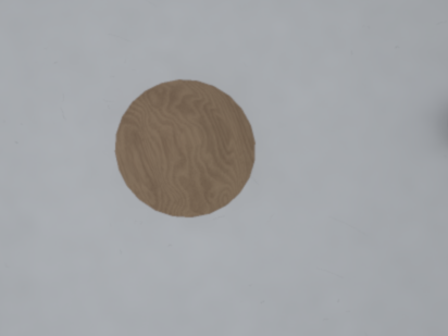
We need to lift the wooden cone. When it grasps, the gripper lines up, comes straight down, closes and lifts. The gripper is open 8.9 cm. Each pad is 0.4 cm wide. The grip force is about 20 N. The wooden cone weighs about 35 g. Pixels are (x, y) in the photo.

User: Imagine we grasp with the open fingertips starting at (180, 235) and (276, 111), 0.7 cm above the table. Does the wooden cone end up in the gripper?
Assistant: No
